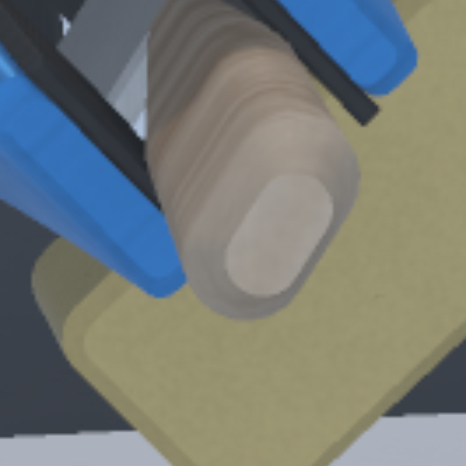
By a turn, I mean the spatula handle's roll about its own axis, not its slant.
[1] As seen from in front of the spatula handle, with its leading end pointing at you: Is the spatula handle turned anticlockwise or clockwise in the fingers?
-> anticlockwise
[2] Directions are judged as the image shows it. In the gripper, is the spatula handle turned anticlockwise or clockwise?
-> anticlockwise
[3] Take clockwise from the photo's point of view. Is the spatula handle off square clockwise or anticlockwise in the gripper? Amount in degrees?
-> 15° anticlockwise
